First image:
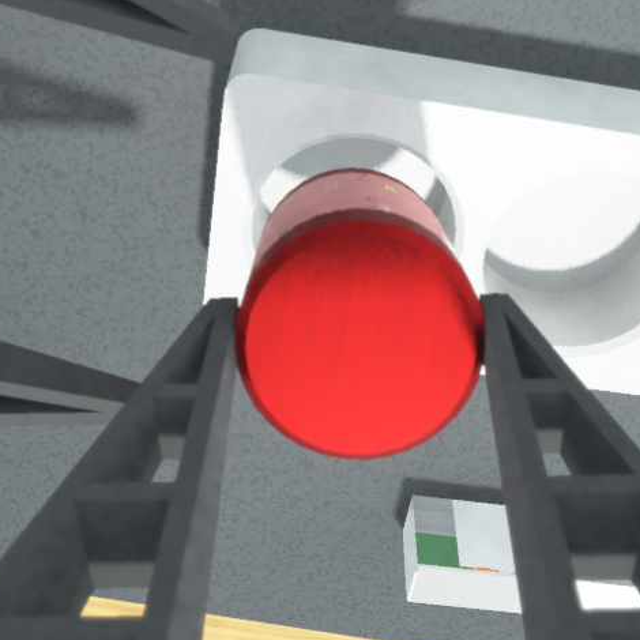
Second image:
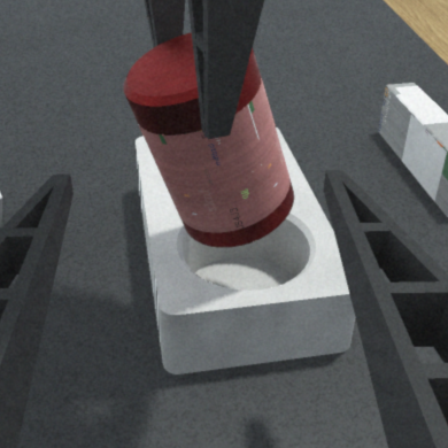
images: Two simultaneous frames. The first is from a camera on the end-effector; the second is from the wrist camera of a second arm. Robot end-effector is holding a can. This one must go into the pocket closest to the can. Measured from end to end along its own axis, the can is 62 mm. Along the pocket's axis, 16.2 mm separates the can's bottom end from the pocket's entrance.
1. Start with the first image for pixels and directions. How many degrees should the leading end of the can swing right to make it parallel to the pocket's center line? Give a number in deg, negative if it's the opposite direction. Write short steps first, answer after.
Leading end at (352,260)
50 mm back along its center line: (359,325)
If it were straight, that would be at (353,402)
The difference has a component of 6.4 px right
At about 5.64 px/mm, that's 6.4 / 5.64 = 1.1 mm
Its back end leans asin(1.1 / 50) = 1° that way, so its leading end points left
So: 1

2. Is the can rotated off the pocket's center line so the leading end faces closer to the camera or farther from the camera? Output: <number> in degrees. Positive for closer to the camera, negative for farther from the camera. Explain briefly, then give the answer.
Leading end at (352,260)
50 mm back along its center line: (359,325)
If it were straight, that would be at (353,402)
The difference has a component of 68.3 px closer to the camera
At about 4.53 px/mm, that's 68.3 / 4.53 = 15.1 mm
Its back end leans asin(15.1 / 50) = 18° that way, so its leading end points farther from the camera
So: -18

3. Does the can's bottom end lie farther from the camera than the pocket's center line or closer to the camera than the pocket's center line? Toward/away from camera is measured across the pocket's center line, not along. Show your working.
The first image: leading end at (352,260), pocket at (353,236)
The second image: leading end at (239,209), pocket at (245,242)
Let g be the gap along the axis, d the offset away from the first image's camera, and s the offset to the right in the first image
s ≈ -0.3 mm
In the first image it looks 5.1 mm out along the axis: 0.49 g + 0.87 d = 5.1
In the second image it looks 11.5 mm out along the axis: 0.78 g + 0.25 d + 0.58 s = 11.5
Solving: g = 16.0 mm, d = -3.1 mm
So: Closer

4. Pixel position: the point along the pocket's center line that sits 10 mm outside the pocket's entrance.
(353,258)

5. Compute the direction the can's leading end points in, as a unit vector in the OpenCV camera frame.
[-0.04, -0.29, 0.96]

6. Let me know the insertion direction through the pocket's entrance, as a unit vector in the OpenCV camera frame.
[-0.02, -0.56, 0.83]

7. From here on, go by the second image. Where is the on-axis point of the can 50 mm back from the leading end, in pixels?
(197,94)

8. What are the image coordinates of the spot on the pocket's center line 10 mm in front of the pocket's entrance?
(246,220)

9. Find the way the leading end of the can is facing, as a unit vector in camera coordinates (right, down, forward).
[0.30, 0.74, 0.60]

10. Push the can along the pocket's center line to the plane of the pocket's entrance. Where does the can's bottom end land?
(238,244)

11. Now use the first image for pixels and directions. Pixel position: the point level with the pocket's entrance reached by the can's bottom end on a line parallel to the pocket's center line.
(352,224)
